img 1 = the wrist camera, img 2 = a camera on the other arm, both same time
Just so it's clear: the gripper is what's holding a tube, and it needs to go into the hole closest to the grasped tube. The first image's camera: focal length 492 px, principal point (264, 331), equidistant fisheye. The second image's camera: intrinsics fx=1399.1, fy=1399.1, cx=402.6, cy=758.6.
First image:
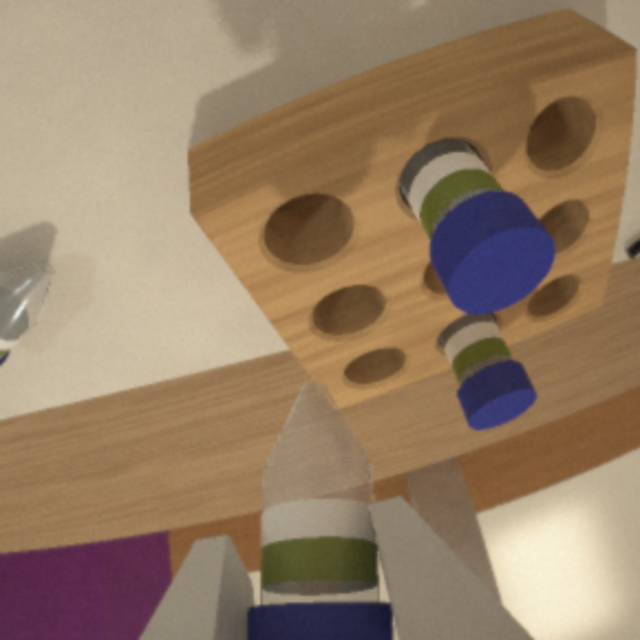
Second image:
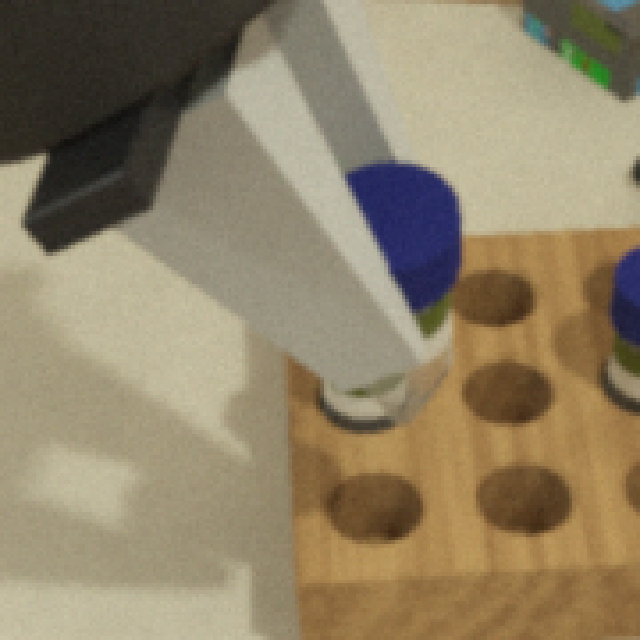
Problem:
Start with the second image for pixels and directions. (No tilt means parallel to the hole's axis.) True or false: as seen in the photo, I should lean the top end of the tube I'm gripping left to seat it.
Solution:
False

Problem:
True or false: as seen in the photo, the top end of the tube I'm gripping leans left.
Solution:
True

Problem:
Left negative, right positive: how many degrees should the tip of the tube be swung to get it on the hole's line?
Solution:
-2°

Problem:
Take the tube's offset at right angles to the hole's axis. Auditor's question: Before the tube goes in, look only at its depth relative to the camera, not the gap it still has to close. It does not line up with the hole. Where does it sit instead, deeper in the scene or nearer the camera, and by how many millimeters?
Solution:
Nearer the camera, 8.7 mm

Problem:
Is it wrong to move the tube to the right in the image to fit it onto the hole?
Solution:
Yes

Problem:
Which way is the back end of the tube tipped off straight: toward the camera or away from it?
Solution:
The back end is tipped toward the camera.

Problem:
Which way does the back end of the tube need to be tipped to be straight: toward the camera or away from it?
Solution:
The back end needs to be tipped away from the camera.
